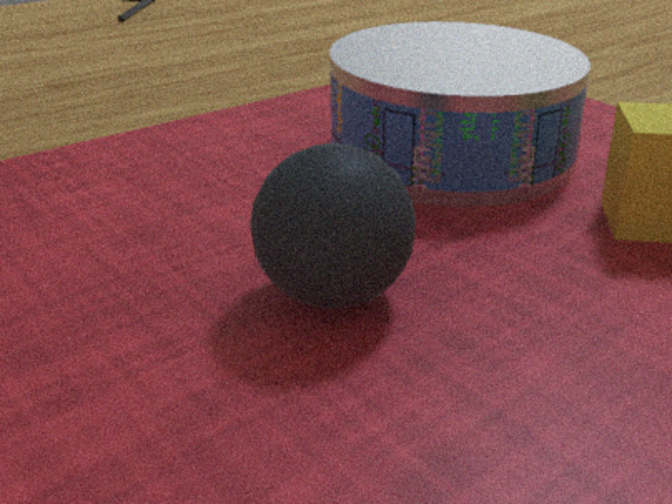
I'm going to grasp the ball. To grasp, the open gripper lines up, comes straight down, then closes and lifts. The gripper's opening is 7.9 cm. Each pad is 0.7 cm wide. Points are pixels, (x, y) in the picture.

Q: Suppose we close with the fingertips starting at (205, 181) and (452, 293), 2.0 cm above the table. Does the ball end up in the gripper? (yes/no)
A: yes
